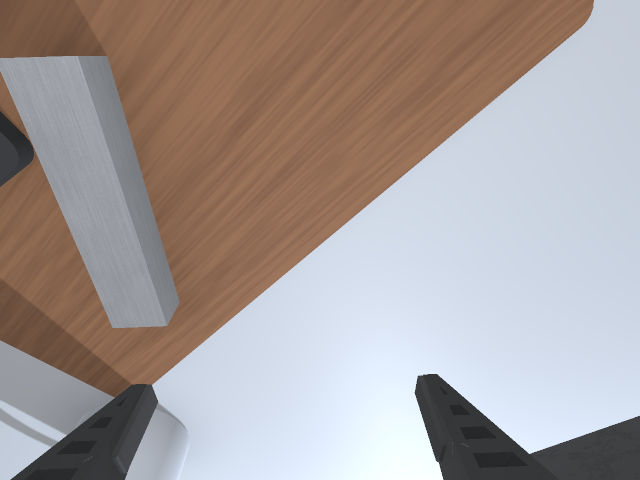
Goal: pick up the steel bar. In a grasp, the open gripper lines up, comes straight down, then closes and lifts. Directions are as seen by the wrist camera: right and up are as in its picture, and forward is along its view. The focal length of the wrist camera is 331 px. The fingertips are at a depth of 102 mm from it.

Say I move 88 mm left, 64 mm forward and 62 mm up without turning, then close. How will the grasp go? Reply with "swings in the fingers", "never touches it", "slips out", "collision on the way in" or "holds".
holds

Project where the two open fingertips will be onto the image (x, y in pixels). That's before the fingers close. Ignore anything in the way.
(41, 210) and (203, 205)
